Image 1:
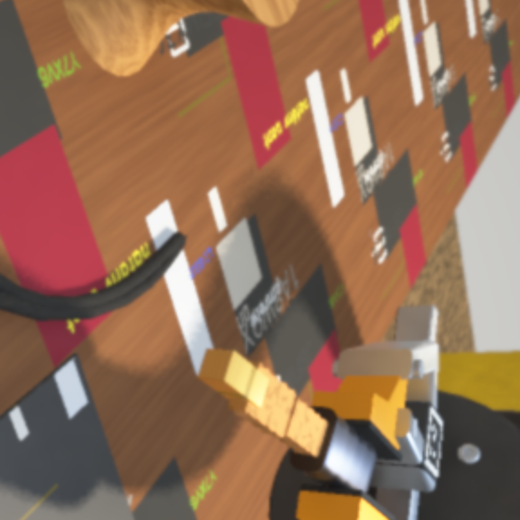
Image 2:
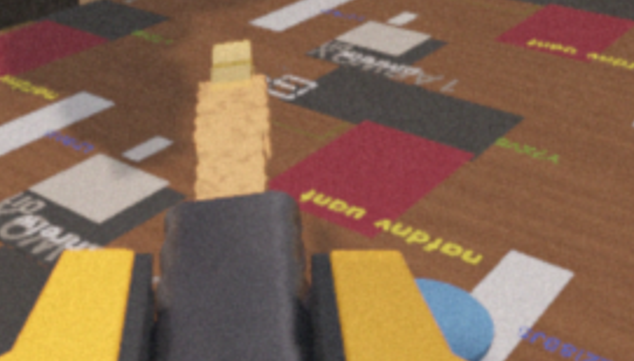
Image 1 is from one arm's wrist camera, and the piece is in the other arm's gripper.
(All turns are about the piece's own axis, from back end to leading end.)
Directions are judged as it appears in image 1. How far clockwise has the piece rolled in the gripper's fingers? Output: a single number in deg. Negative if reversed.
8
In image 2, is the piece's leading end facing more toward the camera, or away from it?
away
